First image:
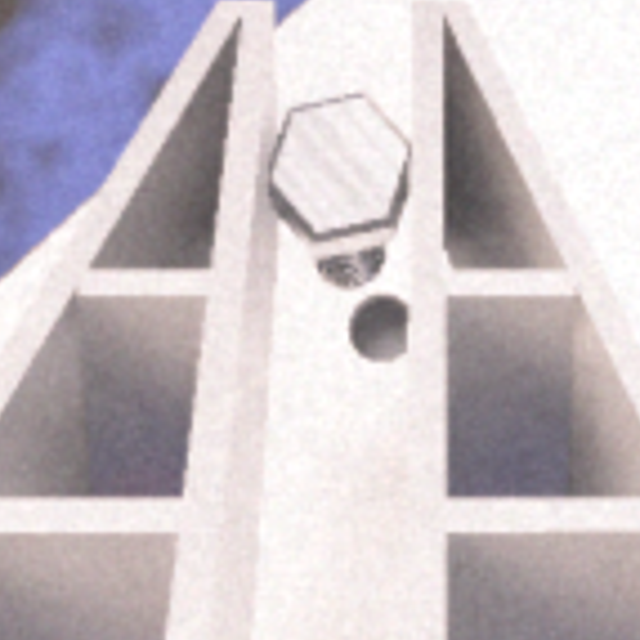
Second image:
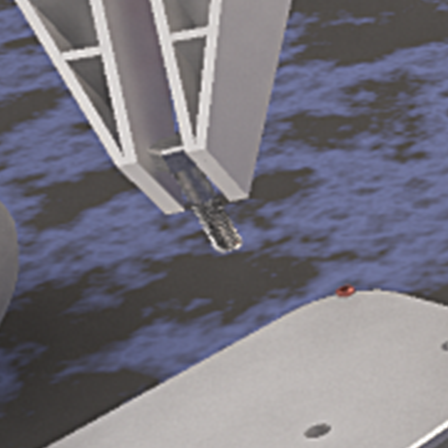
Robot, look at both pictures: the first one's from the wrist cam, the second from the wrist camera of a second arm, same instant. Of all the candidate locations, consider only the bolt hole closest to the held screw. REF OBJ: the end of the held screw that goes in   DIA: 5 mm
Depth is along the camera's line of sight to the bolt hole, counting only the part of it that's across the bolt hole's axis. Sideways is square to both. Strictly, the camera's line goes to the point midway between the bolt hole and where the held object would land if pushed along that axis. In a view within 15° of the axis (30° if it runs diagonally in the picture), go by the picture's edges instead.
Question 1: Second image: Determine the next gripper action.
Tilt the held screw's back end 3° right, pivoting on its tip. Shift the held screw 3.3 mm to the near side. Then slide it straight in.
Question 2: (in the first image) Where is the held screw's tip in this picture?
(349, 251)
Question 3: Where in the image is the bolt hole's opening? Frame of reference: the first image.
(381, 327)
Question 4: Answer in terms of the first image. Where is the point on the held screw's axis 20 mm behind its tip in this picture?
(340, 175)
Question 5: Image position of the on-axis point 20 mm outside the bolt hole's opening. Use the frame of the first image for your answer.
(365, 275)
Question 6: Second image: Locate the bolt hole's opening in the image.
(317, 430)
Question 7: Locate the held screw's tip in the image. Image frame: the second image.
(229, 246)
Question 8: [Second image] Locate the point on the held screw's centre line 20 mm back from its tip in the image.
(178, 154)
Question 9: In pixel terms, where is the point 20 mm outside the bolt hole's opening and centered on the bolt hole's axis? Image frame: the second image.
(279, 353)
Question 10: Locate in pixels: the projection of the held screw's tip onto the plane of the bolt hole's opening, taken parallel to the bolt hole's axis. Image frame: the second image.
(316, 423)
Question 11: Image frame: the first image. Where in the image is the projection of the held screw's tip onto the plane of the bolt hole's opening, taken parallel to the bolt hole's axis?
(387, 371)
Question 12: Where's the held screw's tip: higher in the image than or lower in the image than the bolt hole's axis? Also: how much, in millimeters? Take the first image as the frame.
lower, 3.3 mm
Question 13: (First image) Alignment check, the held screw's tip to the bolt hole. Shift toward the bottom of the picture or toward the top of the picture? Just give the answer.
up
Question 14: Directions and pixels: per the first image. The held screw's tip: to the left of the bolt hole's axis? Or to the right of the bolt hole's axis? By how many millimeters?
right, 0.5 mm
